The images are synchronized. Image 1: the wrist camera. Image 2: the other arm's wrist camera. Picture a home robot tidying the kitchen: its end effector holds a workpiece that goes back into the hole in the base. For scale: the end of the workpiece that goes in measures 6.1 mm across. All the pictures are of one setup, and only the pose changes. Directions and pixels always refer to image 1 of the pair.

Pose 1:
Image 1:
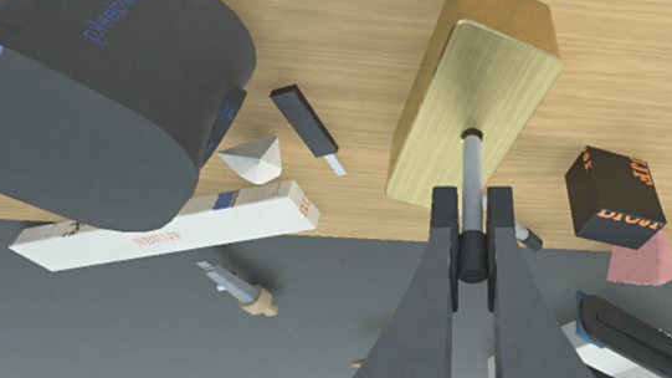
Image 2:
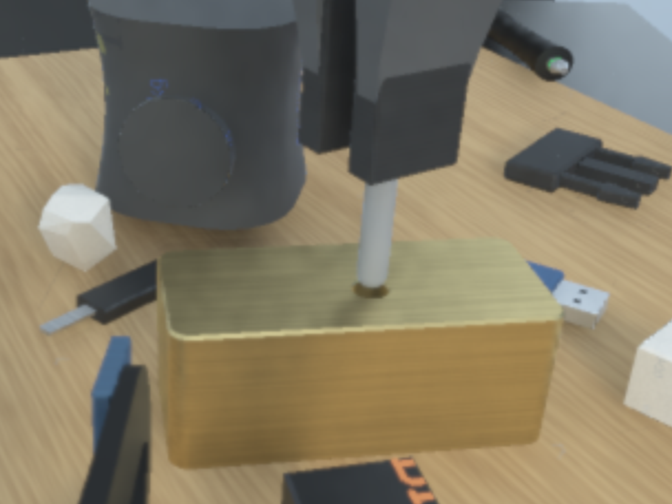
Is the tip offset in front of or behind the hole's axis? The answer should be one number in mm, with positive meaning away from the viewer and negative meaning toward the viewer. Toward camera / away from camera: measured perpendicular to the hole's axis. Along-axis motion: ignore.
0.0
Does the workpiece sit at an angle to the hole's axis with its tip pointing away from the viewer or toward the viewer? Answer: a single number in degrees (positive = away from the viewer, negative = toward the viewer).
0
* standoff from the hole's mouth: 0.7 mm

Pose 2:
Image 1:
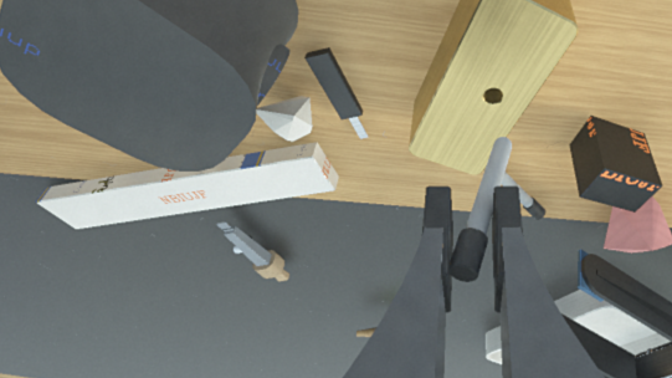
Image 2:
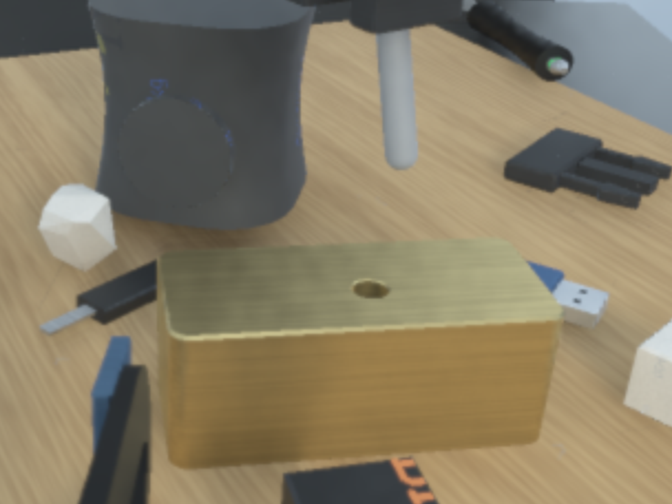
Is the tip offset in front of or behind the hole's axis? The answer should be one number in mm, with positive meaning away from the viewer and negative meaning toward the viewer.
-2.0
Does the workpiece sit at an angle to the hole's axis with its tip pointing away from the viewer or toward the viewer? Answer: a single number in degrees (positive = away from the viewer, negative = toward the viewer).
1
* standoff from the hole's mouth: 26.1 mm

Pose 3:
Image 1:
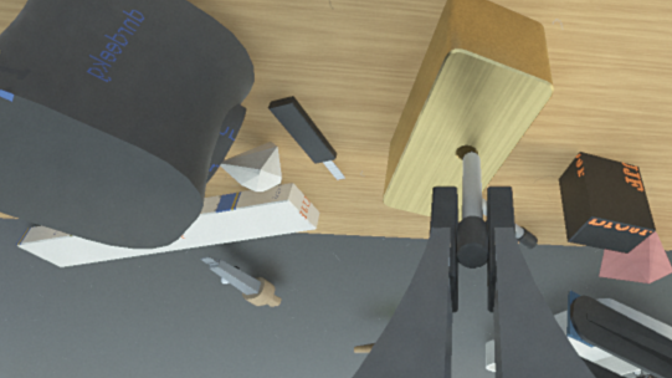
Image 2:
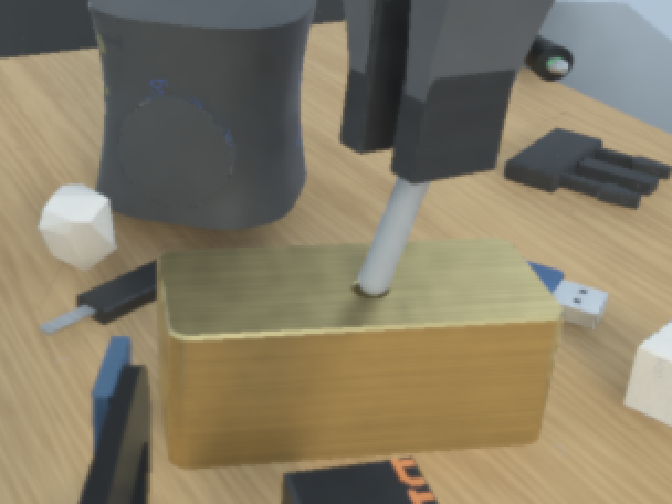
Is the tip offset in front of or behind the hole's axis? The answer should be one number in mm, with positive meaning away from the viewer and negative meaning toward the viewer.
1.7
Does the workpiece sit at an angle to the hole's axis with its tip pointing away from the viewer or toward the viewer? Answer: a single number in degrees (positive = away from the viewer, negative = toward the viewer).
20
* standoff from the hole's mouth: 0.4 mm

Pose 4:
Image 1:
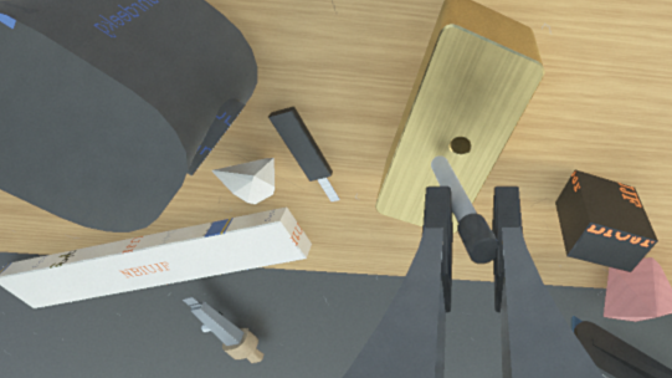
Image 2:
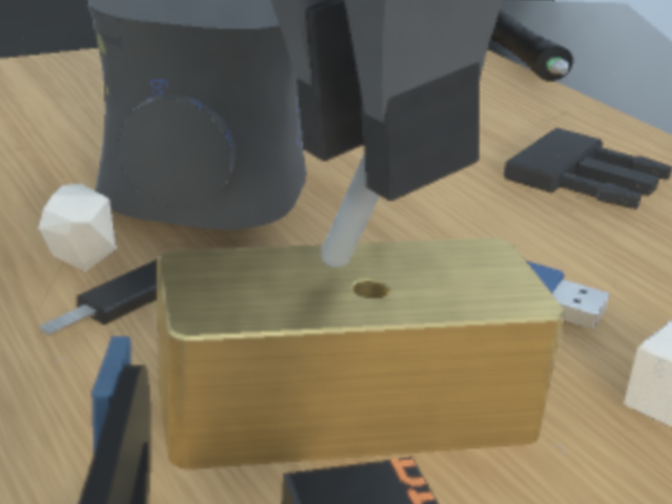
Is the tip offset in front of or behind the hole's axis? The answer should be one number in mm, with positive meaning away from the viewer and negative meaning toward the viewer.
4.8
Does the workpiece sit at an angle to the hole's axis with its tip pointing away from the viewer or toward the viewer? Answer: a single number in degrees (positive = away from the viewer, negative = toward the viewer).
9
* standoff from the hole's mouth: 2.9 mm

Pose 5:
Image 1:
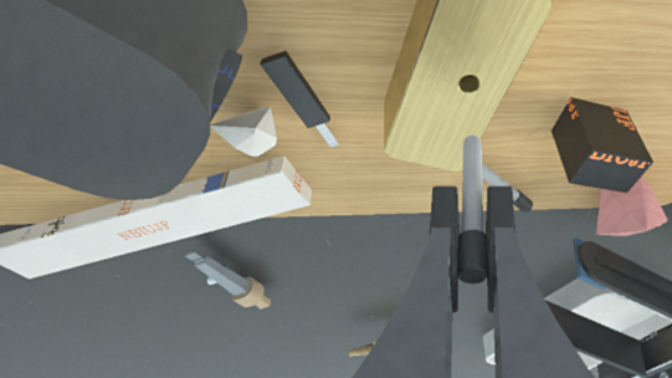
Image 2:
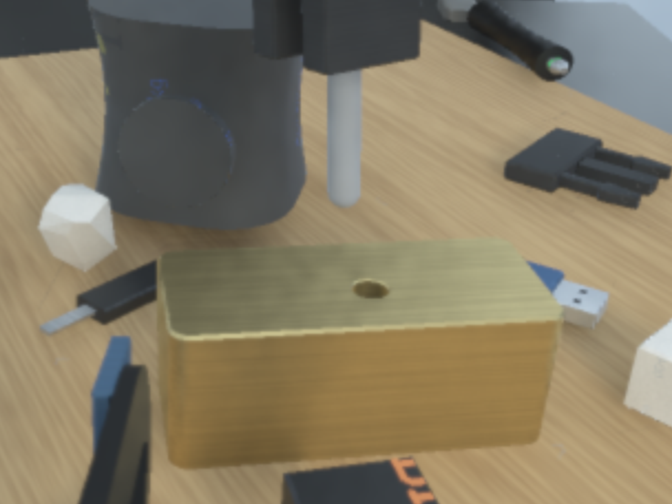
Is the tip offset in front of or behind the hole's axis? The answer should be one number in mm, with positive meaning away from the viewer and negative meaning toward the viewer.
7.1
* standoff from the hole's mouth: 19.1 mm

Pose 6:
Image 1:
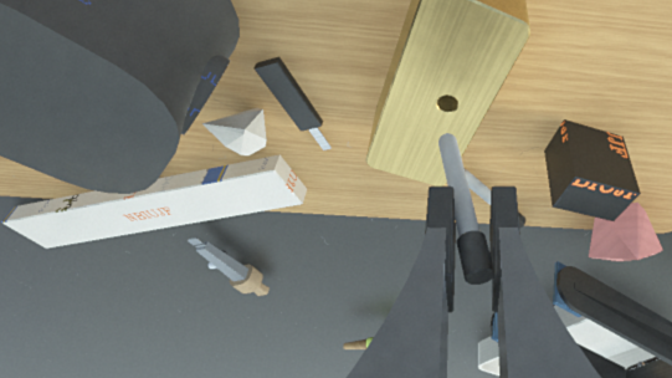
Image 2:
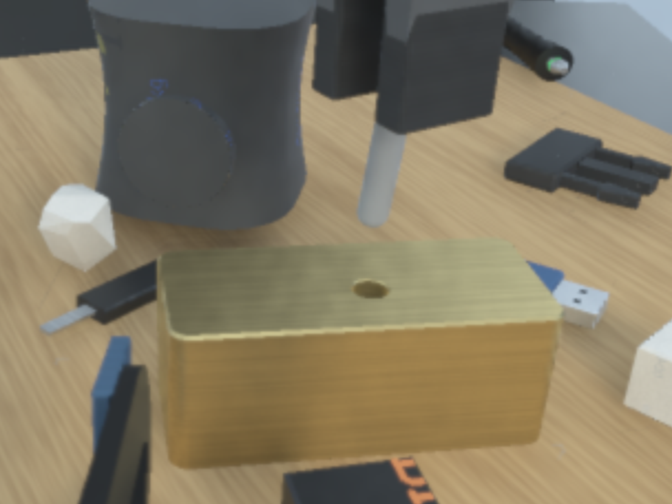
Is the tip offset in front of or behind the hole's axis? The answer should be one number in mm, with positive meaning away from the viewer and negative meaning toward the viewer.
1.5
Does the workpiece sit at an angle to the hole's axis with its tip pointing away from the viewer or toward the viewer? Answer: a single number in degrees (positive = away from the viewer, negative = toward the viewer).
-2
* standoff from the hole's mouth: 14.5 mm
